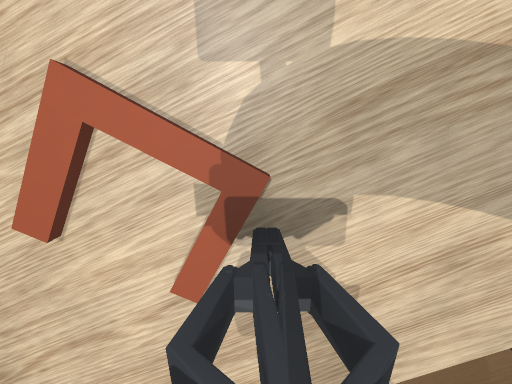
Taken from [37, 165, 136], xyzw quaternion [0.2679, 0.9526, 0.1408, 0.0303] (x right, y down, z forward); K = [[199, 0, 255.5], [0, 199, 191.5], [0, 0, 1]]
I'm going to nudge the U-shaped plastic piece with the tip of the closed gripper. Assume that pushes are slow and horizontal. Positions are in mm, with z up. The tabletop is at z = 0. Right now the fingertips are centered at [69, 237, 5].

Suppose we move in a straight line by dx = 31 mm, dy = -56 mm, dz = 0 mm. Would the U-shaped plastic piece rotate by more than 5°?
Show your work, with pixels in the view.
The push goes from [266, 242] to [186, 202].
In the view, it goes mostly left.
The center of mass is at [148, 185].
The push's line passes through the center of mass.
Pushing left, through the center of mass, slides it with almost no turn.
Answer: No

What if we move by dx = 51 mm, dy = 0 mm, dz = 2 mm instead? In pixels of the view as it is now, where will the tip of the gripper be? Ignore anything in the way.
[209, 274]
